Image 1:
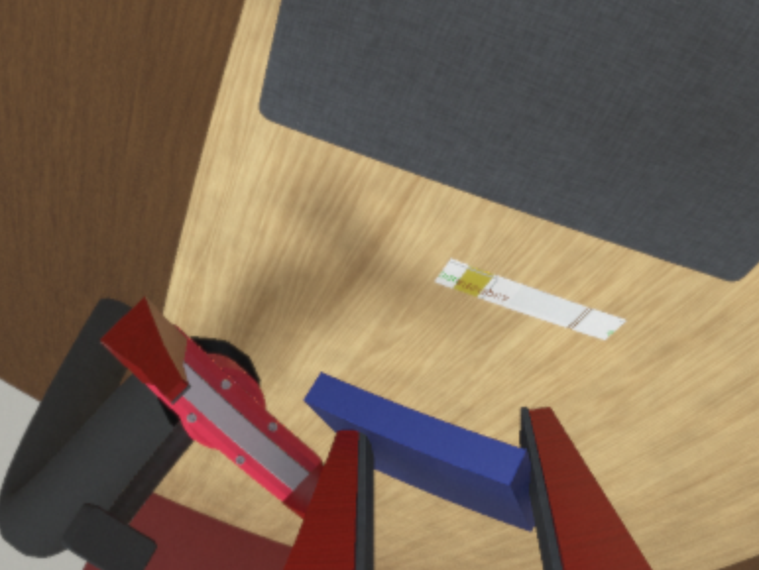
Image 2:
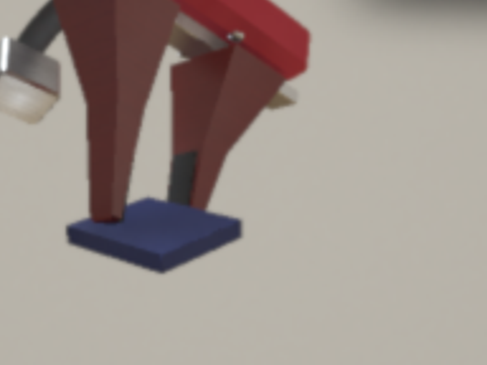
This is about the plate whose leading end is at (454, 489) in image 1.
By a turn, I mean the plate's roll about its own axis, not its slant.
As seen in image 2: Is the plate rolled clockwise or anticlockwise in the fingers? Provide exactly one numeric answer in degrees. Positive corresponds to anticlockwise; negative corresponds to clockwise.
32
